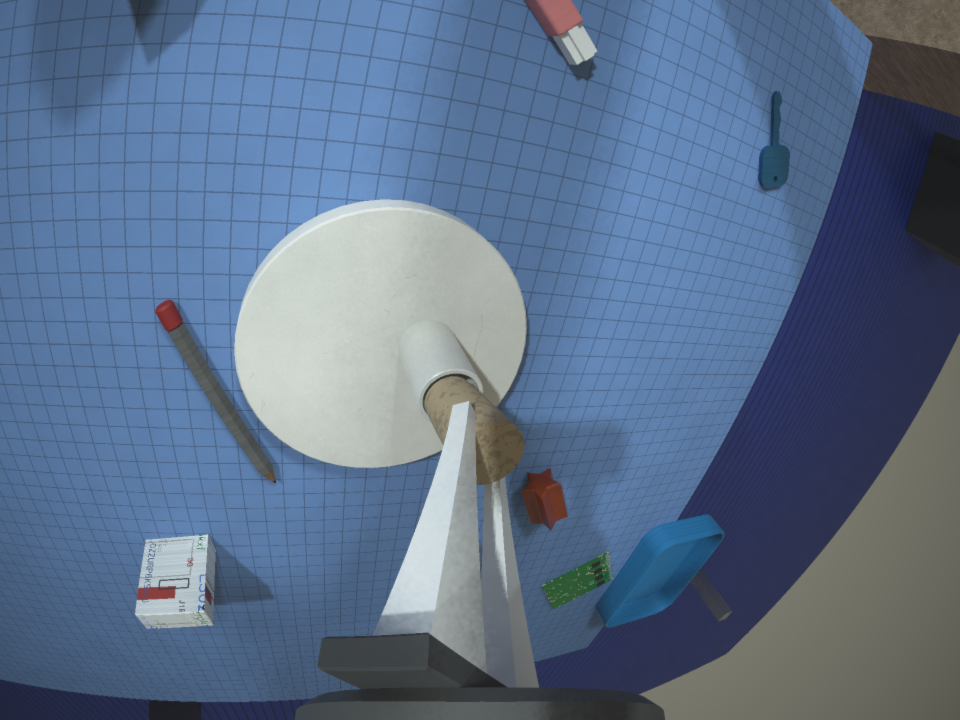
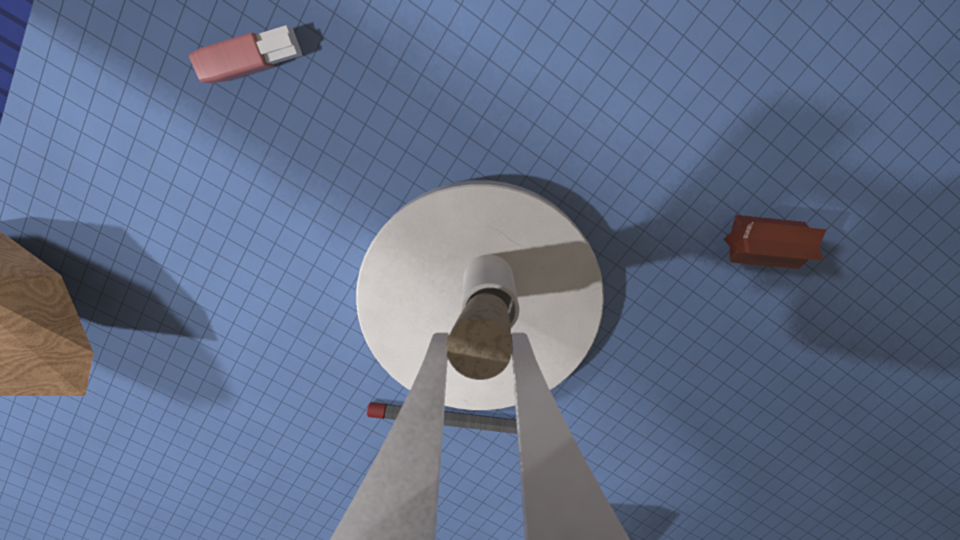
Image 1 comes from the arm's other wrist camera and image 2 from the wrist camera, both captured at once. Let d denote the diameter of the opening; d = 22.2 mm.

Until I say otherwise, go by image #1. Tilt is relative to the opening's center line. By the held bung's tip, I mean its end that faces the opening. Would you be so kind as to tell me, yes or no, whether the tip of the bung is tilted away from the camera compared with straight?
Yes

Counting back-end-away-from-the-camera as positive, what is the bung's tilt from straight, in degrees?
-5 degrees

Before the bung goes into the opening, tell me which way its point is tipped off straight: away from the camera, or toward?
Away

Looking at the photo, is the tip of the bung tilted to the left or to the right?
To the left.

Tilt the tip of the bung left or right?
Right

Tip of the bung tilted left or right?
Left

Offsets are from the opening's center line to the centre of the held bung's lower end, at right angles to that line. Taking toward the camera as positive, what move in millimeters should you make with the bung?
-2 mm

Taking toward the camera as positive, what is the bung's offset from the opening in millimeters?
2 mm

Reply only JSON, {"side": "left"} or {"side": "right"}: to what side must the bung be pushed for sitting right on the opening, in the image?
{"side": "right"}
